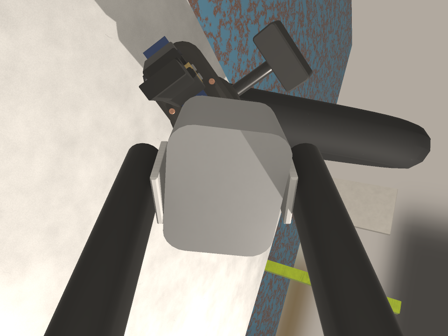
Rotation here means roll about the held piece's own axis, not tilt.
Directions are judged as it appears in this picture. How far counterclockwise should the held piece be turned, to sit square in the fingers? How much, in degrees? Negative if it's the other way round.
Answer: 7.0
